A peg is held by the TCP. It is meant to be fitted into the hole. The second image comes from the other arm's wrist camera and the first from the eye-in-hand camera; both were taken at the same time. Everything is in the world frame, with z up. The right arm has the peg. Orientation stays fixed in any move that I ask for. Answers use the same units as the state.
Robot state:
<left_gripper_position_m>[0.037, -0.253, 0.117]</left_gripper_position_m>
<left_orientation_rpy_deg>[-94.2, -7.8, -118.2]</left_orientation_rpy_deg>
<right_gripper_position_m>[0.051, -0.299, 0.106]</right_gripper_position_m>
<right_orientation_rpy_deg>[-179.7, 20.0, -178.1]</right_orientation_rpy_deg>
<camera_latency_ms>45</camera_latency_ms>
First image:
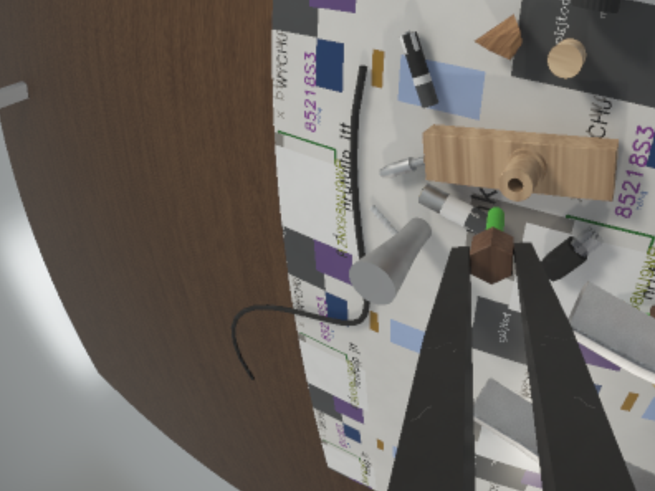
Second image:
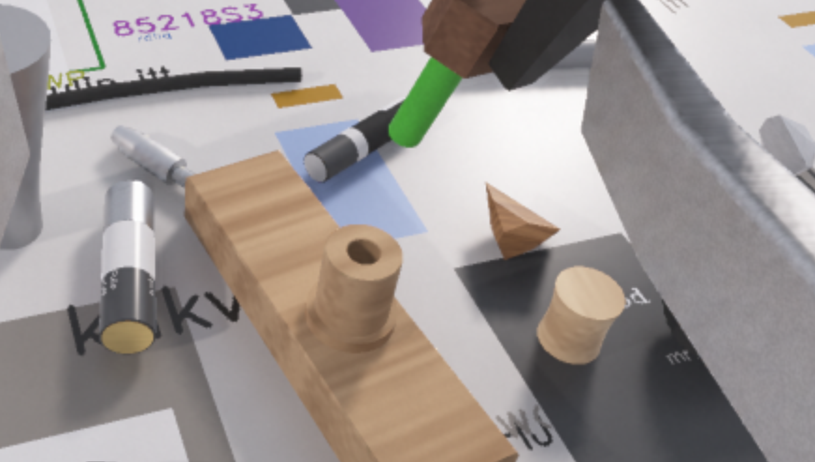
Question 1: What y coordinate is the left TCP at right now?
-0.253
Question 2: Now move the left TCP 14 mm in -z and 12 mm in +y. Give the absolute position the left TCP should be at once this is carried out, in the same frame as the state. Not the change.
[0.037, -0.241, 0.103]
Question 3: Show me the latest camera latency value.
45 ms
